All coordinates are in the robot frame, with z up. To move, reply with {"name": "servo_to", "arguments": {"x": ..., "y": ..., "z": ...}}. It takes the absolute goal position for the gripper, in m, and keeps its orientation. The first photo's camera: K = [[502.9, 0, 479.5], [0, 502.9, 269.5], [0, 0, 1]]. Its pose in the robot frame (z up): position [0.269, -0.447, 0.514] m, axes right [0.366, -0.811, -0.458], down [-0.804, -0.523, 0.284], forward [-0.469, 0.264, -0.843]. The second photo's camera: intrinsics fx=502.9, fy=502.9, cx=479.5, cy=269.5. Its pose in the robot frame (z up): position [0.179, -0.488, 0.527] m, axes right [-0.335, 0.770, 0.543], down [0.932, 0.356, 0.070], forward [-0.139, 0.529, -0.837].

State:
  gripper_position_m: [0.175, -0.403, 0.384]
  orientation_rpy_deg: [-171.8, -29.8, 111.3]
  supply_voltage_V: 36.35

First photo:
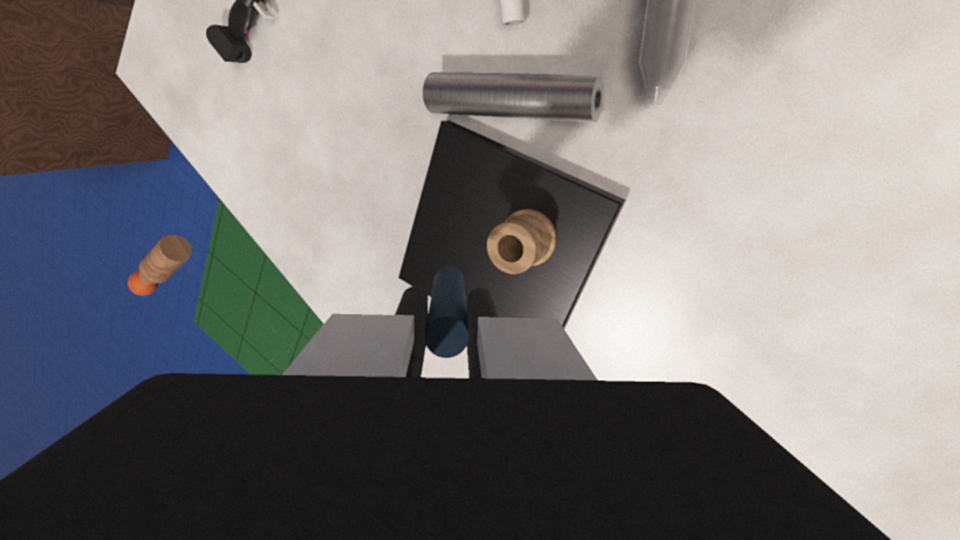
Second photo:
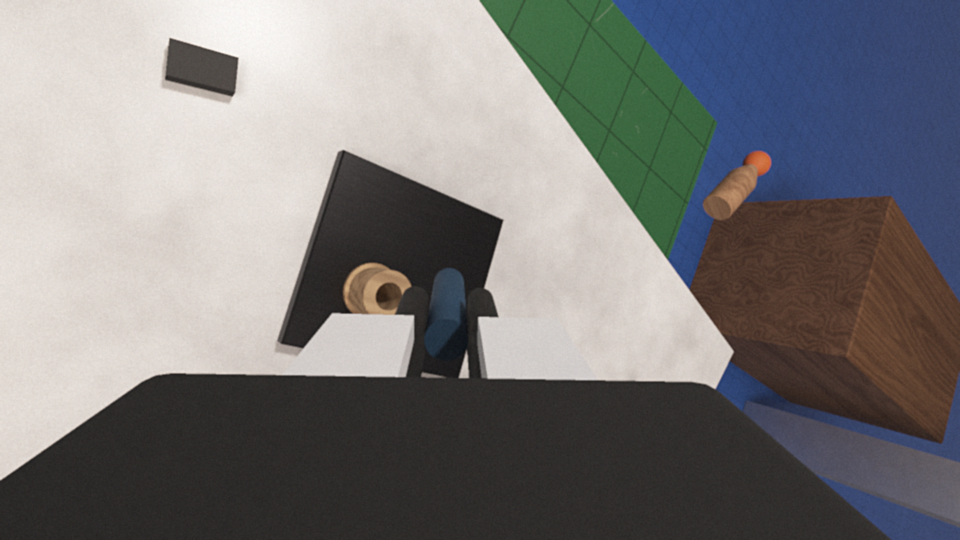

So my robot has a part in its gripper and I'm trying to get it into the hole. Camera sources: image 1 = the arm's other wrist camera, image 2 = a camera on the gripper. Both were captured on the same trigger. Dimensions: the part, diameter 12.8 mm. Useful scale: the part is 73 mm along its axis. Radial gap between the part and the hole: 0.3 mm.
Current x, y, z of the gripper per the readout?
[0.175, -0.403, 0.384]

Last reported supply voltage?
36.35 V

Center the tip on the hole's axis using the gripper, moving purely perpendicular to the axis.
{"name": "servo_to", "arguments": {"x": 0.189, "y": -0.413, "z": 0.384}}

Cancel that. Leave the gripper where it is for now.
{"name": "servo_to", "arguments": {"x": 0.175, "y": -0.403, "z": 0.384}}
